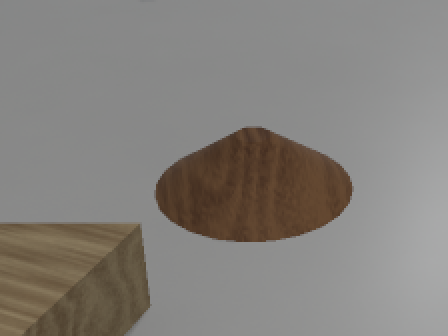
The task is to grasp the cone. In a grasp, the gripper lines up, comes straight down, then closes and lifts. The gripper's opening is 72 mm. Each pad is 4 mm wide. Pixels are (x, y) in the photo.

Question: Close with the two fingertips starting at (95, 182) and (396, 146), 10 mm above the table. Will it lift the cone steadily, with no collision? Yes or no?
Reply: No
